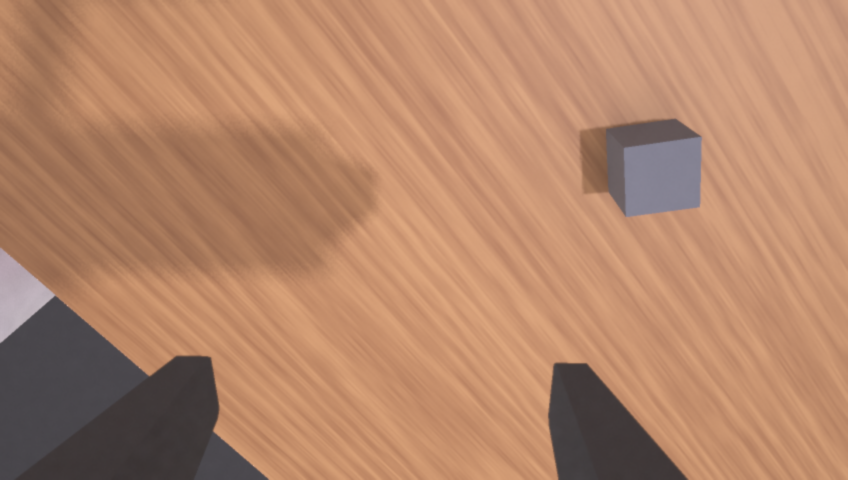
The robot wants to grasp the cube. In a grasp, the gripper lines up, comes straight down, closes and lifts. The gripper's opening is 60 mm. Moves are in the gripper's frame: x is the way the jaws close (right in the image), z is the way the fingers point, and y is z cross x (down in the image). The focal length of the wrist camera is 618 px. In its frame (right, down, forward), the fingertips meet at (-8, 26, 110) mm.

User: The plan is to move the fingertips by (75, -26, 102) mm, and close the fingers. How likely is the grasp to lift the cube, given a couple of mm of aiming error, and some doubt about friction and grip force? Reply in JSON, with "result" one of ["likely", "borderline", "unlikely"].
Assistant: {"result": "borderline"}
